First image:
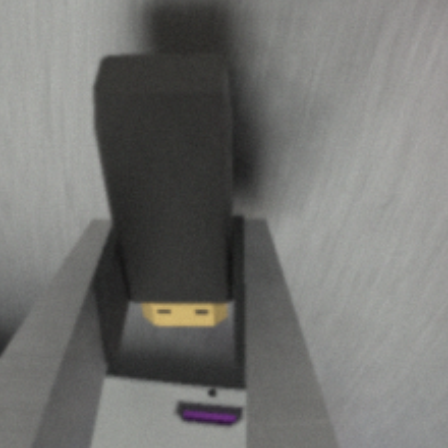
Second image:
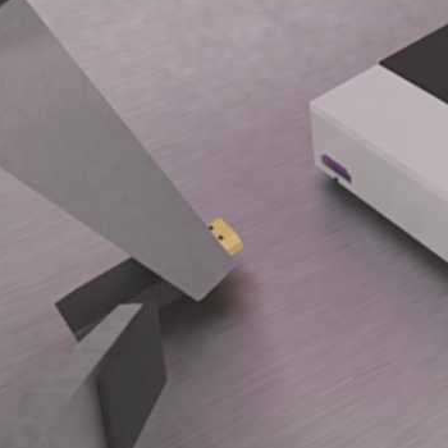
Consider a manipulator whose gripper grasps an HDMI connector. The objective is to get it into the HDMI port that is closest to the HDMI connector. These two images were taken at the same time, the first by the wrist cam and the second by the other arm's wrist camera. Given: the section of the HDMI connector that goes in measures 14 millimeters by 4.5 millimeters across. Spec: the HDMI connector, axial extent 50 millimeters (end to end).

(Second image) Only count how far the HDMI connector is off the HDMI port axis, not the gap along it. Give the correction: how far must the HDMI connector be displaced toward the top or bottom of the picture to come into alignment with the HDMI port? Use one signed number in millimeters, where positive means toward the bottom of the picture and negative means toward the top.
+1.0 mm

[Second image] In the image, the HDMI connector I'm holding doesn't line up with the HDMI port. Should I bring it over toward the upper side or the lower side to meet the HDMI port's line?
lower

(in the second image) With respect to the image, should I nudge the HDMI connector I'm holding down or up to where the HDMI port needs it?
down

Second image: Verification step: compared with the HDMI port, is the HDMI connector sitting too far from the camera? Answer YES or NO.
YES

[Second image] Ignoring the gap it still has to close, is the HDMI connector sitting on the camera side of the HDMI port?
No

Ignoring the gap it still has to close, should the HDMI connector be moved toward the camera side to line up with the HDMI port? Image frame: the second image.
Yes

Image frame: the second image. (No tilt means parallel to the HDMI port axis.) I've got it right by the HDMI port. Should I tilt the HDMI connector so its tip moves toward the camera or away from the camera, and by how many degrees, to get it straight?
Tip away from the camera, 5°

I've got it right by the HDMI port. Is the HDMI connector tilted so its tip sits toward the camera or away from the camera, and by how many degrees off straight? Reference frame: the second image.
Tip toward the camera, 5°
